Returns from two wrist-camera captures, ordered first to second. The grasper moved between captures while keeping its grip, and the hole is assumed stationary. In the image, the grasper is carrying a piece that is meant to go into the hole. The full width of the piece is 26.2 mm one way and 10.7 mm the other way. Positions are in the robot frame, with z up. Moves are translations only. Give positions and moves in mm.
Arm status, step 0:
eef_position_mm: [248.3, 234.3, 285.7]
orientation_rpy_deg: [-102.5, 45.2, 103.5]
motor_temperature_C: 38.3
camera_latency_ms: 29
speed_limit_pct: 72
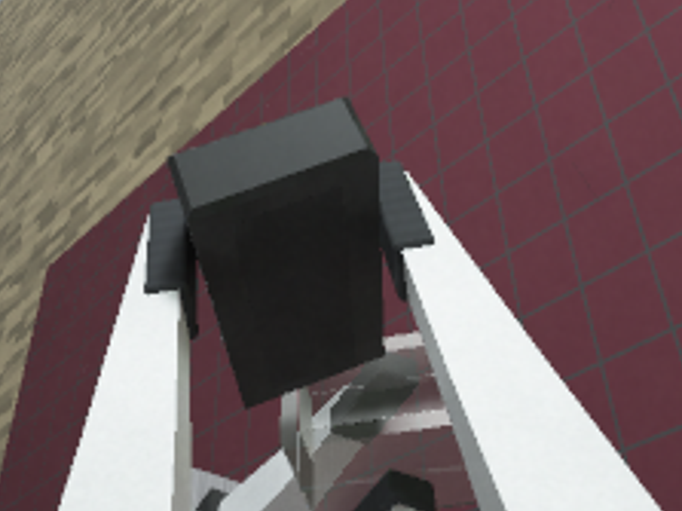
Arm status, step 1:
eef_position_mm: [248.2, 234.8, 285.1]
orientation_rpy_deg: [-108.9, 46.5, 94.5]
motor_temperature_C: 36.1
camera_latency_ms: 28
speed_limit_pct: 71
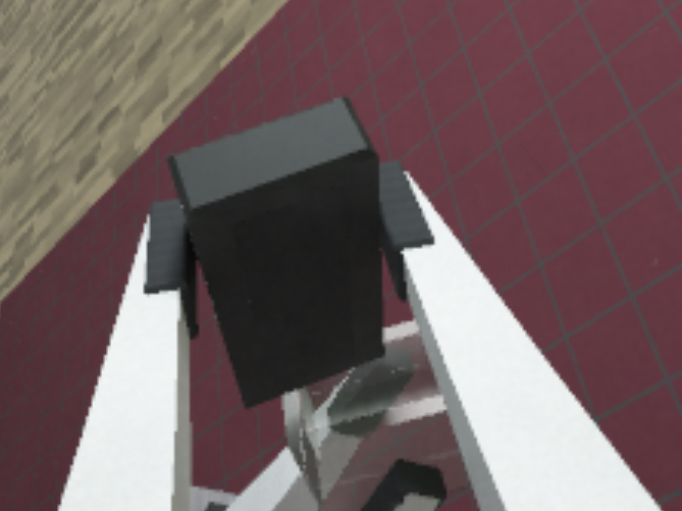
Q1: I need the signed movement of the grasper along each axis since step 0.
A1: [-0.1, 0.5, -0.6]

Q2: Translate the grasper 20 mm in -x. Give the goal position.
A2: [228.2, 234.8, 285.1]
